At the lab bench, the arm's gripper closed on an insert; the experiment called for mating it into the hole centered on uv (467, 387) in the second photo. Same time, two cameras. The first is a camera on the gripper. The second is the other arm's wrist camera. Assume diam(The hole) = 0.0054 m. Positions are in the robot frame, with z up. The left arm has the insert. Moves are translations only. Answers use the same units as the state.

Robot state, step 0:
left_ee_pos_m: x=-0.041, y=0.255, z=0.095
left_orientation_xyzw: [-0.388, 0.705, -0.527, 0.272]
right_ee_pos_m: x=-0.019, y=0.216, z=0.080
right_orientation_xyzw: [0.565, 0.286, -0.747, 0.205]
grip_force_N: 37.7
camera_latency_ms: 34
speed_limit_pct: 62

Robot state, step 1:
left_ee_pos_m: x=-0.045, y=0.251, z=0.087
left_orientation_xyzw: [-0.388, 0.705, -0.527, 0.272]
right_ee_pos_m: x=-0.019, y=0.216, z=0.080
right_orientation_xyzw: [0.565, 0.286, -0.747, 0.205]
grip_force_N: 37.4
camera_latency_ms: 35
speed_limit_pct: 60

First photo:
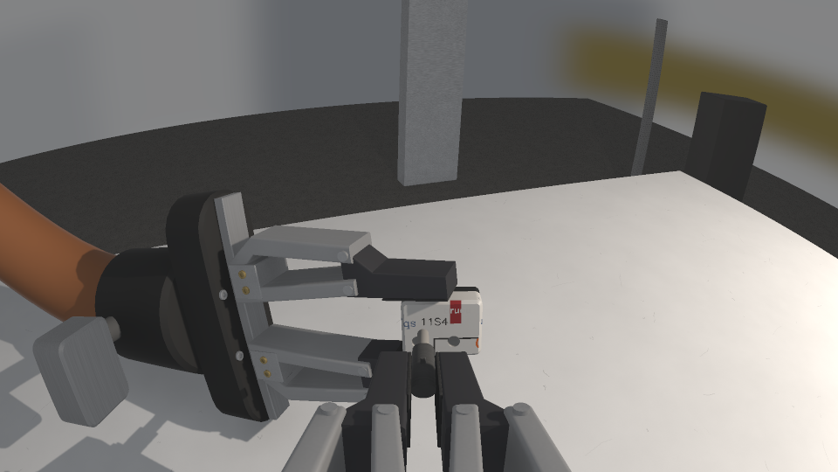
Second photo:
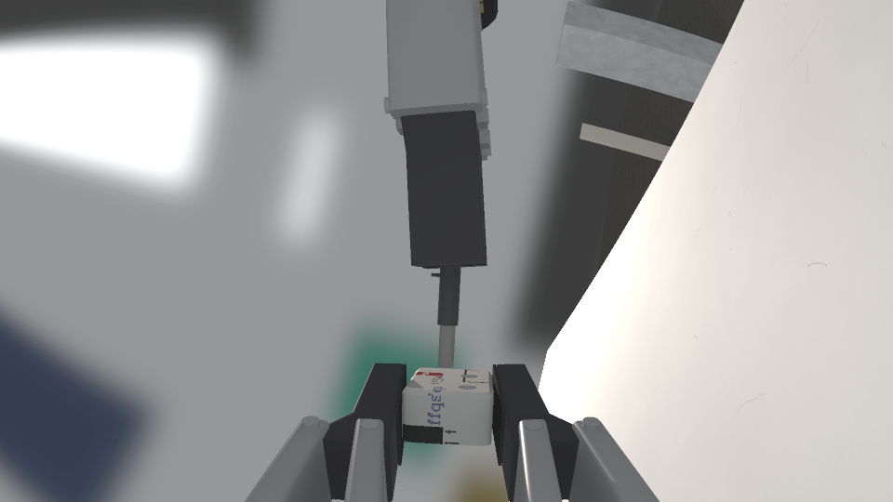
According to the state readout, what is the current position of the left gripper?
x=-0.045, y=0.251, z=0.087

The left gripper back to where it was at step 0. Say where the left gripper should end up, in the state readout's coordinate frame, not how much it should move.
x=-0.041, y=0.255, z=0.095
